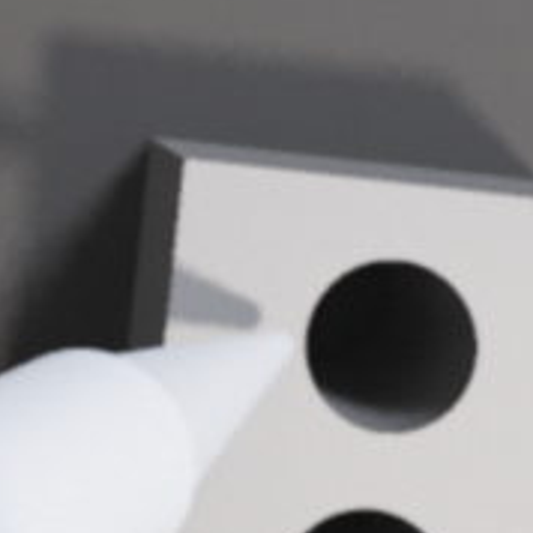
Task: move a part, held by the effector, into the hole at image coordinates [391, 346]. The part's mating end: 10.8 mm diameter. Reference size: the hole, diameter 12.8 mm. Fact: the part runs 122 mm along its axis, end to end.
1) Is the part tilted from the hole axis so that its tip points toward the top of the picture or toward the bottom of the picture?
up

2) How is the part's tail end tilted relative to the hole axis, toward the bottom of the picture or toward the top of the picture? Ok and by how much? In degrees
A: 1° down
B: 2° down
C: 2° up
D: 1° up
B

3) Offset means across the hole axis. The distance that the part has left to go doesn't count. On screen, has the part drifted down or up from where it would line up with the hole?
Up

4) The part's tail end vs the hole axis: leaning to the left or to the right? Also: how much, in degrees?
18° left

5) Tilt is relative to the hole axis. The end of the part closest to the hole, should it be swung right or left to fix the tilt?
It should be swung left.

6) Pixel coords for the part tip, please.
(277, 345)

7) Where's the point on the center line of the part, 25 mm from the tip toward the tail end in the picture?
(185, 402)

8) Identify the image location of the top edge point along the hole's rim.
(390, 258)

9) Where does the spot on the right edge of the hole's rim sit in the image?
(478, 346)

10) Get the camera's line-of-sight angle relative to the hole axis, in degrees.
10

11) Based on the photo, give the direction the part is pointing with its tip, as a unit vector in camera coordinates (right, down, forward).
[0.30, 0.02, 0.95]

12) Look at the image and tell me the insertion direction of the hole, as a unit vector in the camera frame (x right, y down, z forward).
[-0.02, 0.06, 1.00]

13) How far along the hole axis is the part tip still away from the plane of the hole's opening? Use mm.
Can't tell exactly from nearly end-on: probably 0 to 18 mm. A look from the side would settle it.

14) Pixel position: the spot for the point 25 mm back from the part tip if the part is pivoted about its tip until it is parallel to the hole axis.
(317, 390)

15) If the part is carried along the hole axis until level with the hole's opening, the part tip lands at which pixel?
(268, 334)
